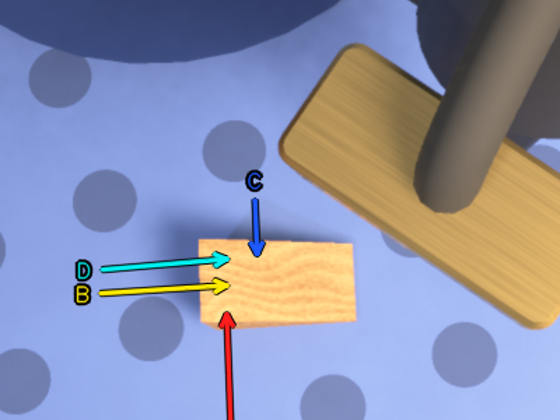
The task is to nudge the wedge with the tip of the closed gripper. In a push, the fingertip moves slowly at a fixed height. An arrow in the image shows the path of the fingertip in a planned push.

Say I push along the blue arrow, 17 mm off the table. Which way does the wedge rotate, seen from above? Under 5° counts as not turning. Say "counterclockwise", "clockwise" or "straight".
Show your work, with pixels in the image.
The push goes from (255, 200) to (257, 254).
In the image, it goes mostly down.
The center of mass is at (262, 284).
The push's line passes through the center of mass.
Pushing down, through the center of mass, slides it with almost no turn.
Answer: straight
